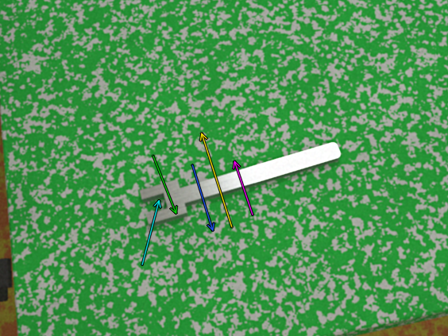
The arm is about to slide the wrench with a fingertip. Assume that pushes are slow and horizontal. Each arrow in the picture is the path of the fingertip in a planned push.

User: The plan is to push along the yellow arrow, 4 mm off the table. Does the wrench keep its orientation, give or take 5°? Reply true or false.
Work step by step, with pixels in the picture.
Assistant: The push goes from (231, 227) to (201, 133).
In the picture, it goes mostly up.
The center of mass is at (233, 182).
The push's line passes left of the center of mass.
Pushing up, left of the center of mass, turns it clockwise.
Answer: false
